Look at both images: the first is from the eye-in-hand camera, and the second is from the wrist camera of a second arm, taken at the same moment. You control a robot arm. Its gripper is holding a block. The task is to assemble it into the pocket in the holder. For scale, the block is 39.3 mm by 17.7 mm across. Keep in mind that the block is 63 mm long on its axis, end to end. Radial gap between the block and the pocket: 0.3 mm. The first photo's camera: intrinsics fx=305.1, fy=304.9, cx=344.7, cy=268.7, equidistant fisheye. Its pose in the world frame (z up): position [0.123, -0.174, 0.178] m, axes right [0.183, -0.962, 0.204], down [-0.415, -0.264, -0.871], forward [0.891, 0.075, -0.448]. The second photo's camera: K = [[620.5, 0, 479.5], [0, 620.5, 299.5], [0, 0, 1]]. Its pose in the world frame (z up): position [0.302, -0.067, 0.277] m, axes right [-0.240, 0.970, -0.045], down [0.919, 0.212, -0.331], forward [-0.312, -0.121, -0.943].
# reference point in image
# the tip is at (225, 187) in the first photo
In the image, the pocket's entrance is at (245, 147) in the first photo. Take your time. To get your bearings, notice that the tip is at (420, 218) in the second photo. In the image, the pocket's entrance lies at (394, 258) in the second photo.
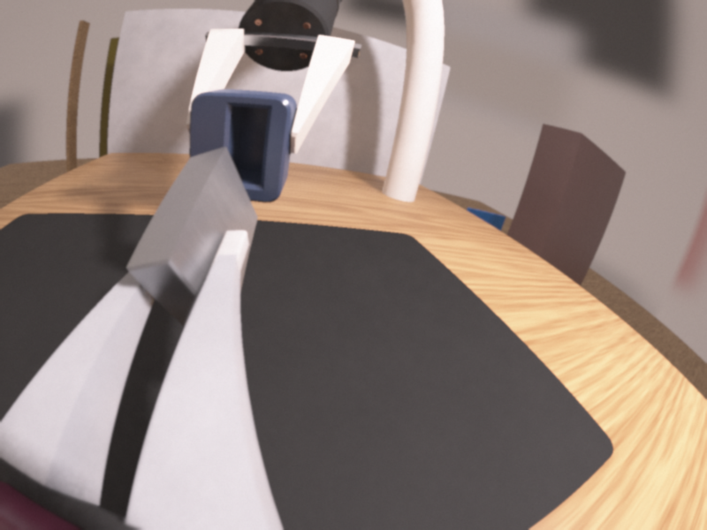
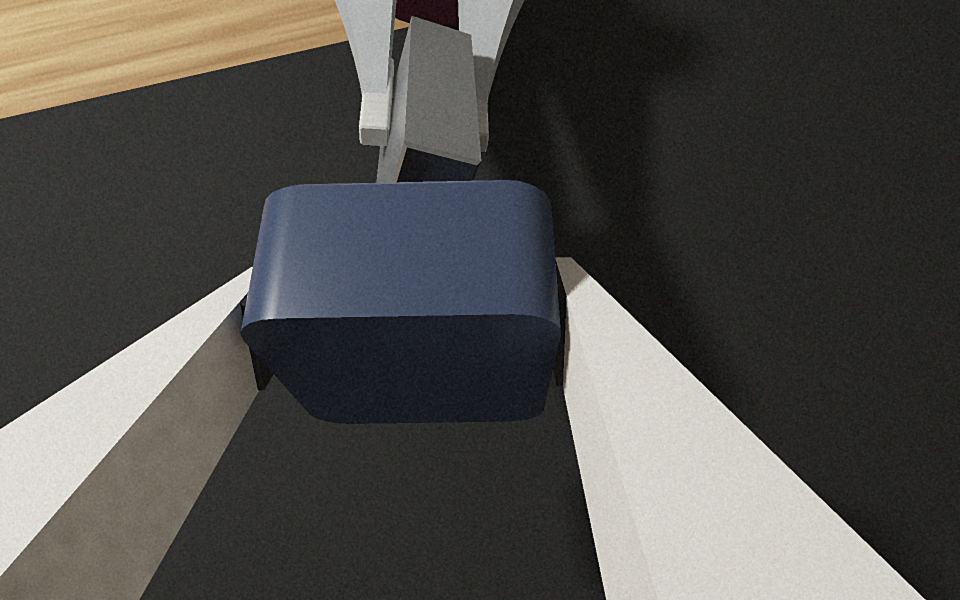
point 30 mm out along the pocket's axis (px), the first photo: (226, 164)
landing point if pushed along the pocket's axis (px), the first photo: (237, 173)
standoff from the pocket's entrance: 19.7 mm
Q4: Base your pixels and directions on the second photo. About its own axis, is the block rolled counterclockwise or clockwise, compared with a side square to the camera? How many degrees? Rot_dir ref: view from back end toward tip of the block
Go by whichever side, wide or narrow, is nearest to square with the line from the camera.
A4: 14° counterclockwise
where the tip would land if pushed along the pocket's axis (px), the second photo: (417, 290)
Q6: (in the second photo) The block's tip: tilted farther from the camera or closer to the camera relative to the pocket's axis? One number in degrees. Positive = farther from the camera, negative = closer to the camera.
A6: -14
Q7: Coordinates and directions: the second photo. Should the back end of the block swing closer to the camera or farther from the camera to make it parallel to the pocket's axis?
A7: closer
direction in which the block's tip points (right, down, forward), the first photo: [-0.03, -0.77, 0.64]
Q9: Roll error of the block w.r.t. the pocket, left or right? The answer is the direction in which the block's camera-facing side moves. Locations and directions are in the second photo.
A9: right
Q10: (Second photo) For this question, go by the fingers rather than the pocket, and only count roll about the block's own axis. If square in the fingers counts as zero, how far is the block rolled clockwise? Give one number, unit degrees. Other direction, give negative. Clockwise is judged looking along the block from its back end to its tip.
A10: -13
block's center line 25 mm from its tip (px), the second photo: (421, 156)
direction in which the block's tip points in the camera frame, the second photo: [0.05, 0.75, -0.66]
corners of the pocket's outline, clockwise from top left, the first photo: (230, 106), (267, 109), (260, 186), (226, 183)
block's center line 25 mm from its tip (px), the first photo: (210, 224)
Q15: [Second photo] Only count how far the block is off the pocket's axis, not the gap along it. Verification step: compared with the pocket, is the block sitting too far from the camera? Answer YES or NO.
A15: YES
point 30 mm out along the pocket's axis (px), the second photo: (401, 146)
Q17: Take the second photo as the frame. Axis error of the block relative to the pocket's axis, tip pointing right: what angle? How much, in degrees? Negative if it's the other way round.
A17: 0
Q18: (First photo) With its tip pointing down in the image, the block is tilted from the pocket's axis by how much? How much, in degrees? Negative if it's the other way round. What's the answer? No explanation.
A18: -14
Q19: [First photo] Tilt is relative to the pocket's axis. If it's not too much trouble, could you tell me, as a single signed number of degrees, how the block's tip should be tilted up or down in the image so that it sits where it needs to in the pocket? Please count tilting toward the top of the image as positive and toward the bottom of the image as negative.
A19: -14°
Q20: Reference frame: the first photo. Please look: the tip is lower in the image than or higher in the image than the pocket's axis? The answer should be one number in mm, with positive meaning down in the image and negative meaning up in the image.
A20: 13.3
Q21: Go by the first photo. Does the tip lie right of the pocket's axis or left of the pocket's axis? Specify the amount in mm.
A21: 5.8 mm left
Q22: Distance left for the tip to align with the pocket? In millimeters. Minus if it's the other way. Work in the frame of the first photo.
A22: -5.8
